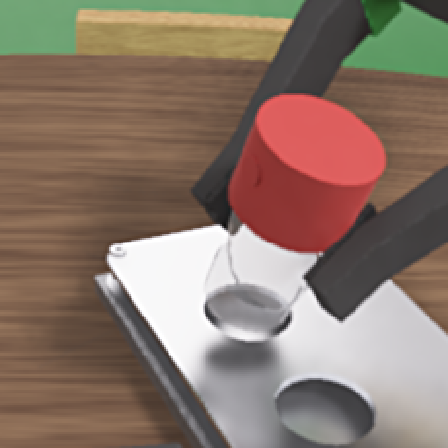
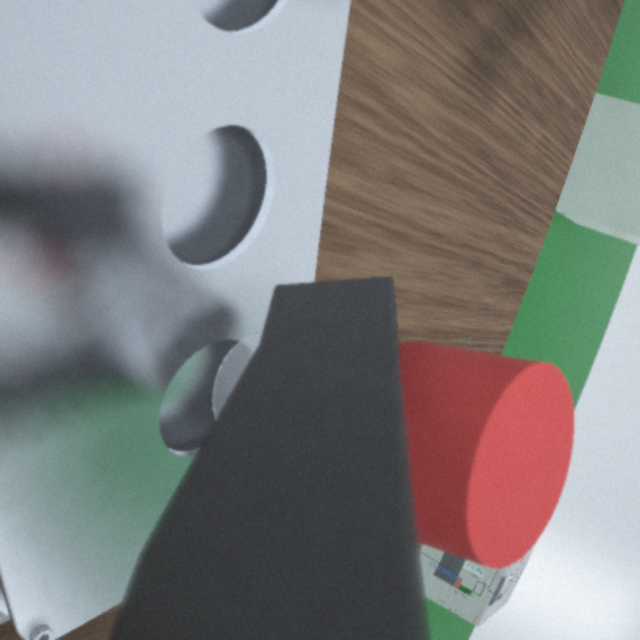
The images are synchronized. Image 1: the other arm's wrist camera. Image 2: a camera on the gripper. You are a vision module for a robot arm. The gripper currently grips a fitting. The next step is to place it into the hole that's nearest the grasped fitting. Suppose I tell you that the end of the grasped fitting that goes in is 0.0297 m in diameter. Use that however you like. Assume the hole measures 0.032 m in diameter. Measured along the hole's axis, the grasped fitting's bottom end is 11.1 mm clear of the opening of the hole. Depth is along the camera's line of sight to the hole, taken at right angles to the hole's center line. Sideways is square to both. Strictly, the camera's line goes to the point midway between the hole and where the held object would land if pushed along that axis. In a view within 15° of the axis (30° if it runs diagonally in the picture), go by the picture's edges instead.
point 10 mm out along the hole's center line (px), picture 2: (239, 418)
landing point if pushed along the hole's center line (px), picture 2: (229, 370)

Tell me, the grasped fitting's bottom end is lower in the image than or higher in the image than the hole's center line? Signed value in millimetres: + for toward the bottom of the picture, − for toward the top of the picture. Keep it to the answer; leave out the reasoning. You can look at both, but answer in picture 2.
-8.4
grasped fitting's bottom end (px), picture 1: (245, 298)
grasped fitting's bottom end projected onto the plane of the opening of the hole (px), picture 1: (241, 324)
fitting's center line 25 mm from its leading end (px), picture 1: (269, 247)

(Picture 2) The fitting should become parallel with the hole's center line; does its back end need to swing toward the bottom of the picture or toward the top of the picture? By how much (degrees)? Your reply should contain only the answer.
9° down

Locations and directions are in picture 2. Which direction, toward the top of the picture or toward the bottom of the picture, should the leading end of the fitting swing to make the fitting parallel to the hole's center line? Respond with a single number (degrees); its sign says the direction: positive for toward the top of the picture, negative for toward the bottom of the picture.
9
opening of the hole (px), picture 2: (211, 399)
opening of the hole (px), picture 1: (247, 310)
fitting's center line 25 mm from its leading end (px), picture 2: (337, 415)
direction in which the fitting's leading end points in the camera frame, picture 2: [-0.77, -0.04, 0.64]

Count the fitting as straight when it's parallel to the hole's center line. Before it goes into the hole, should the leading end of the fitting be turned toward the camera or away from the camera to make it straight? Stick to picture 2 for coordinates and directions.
toward
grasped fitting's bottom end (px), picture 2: (261, 390)
